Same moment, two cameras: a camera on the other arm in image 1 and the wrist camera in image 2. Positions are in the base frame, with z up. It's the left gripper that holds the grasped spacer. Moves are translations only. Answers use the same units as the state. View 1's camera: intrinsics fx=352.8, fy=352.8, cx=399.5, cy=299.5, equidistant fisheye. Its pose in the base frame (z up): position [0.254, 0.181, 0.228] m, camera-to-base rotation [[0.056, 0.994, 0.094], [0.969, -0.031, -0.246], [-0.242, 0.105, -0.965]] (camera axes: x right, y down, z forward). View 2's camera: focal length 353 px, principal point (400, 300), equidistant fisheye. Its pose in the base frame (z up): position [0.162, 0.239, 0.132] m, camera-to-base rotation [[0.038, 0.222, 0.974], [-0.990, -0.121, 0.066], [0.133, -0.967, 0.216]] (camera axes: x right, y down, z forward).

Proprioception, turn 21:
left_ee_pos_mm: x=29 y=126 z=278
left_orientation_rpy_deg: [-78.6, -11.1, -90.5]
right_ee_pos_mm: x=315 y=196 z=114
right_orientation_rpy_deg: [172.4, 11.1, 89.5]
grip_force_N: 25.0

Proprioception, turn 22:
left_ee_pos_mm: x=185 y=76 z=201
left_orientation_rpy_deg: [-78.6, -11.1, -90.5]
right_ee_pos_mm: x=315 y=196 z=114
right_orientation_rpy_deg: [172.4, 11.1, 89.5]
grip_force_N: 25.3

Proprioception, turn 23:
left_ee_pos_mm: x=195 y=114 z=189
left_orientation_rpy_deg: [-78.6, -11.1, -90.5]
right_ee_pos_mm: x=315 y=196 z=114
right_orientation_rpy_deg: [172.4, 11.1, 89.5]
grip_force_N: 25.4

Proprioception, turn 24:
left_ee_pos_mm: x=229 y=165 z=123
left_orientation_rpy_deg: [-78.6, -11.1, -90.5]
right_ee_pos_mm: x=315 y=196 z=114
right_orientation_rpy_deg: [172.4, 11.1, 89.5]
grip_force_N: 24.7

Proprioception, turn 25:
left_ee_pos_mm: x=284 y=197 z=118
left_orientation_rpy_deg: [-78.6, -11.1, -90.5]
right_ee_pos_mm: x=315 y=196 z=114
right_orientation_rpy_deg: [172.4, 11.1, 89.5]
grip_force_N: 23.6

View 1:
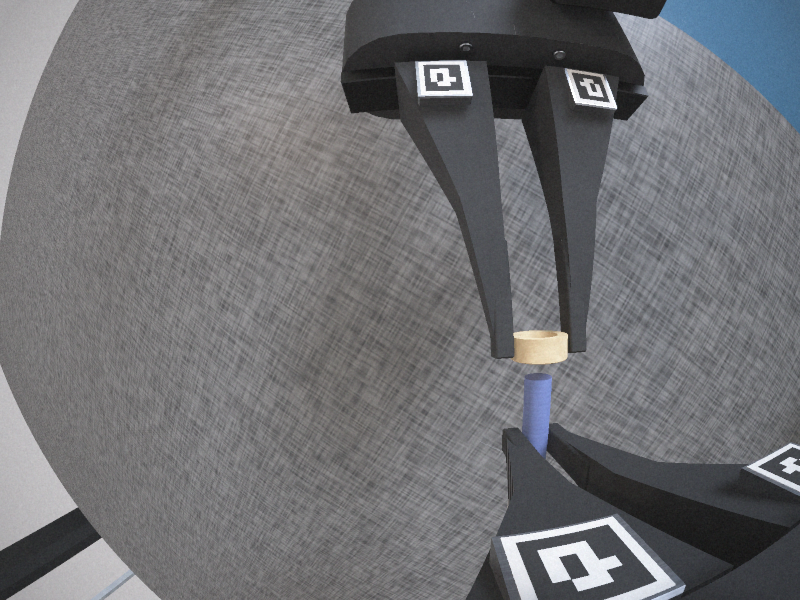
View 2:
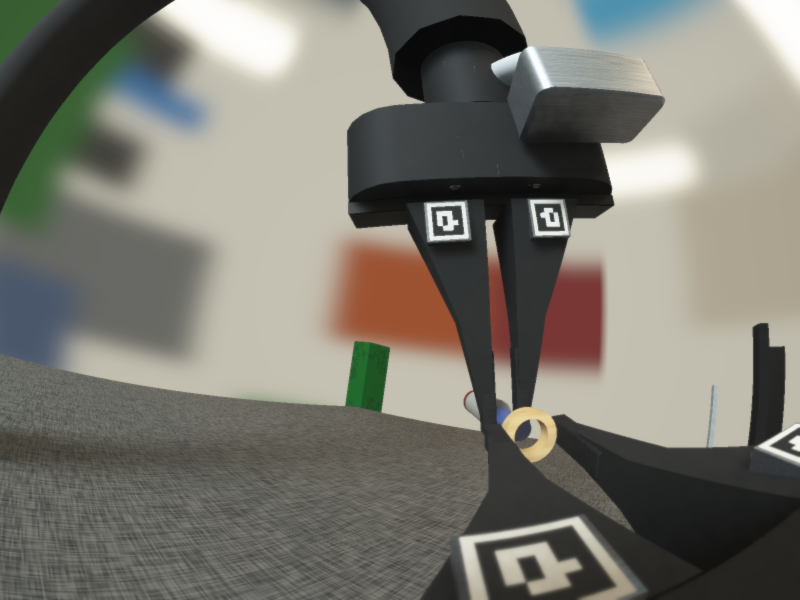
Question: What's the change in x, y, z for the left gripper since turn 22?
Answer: x=99 y=121 z=-83

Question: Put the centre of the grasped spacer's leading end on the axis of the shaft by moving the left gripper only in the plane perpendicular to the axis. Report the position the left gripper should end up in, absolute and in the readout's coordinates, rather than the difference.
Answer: x=284 y=197 z=118
